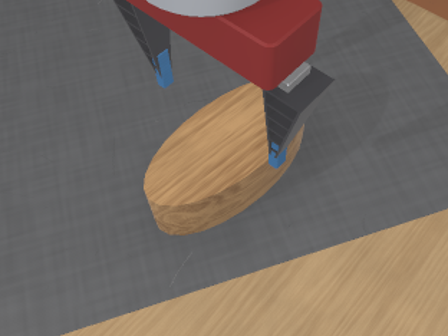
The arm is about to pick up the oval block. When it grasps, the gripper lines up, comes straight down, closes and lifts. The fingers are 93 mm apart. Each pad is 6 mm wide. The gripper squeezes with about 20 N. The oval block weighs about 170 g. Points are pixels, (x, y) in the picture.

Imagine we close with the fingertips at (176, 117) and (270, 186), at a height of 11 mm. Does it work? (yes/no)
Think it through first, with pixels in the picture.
Way in: clear.
The fingers overlap it by 32 mm from their tips.
Width at the pads: 61 mm
Once gripped, the pads press on it head-on.
Weight: about 170 g
Center of mass: (231, 153), 3 mm horizontally from the middle of where it's gripped
The pads can hold that.
Answer: yes
